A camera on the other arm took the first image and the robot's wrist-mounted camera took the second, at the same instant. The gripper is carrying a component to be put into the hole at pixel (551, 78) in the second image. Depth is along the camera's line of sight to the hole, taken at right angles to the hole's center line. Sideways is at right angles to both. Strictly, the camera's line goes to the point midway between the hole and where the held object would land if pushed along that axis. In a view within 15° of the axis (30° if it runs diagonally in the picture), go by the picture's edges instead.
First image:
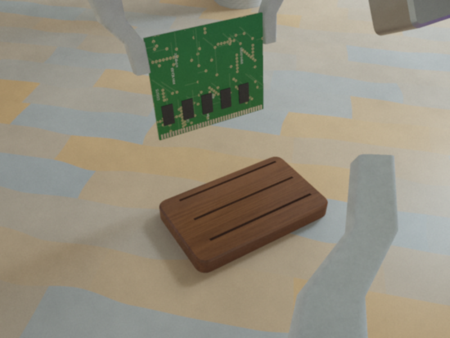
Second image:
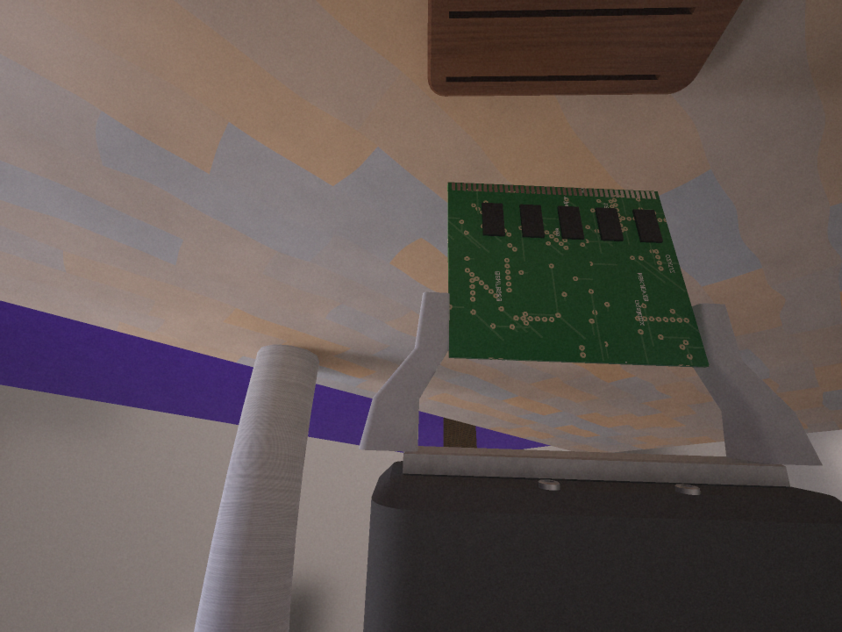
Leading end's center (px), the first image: (213, 123)
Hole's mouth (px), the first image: (229, 180)
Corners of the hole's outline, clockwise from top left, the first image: (180, 198), (273, 161), (274, 162), (182, 200)
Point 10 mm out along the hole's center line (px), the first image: (230, 169)
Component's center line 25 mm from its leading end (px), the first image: (210, 90)
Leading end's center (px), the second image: (552, 187)
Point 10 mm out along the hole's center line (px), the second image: (555, 92)
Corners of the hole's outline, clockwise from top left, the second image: (450, 76), (656, 74), (653, 79), (449, 82)
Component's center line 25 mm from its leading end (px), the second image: (560, 243)
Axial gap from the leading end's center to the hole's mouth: 36.1 mm
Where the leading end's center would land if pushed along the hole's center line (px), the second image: (538, 130)
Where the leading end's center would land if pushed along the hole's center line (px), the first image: (213, 164)

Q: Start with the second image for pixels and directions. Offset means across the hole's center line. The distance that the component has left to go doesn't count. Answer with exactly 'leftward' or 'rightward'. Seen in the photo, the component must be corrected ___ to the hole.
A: rightward

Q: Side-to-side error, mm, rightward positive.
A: -9.5 mm

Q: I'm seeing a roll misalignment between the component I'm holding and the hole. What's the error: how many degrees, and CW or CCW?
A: 3° CW

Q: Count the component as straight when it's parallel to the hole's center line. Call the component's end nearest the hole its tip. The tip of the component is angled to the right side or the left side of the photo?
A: It is angled to the right side.

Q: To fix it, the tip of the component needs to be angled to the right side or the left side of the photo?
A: It needs to be angled to the left side.

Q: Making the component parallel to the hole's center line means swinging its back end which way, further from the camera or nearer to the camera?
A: Nearer

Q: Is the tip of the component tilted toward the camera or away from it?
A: toward

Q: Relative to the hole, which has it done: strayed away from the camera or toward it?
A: away

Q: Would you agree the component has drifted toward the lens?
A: No
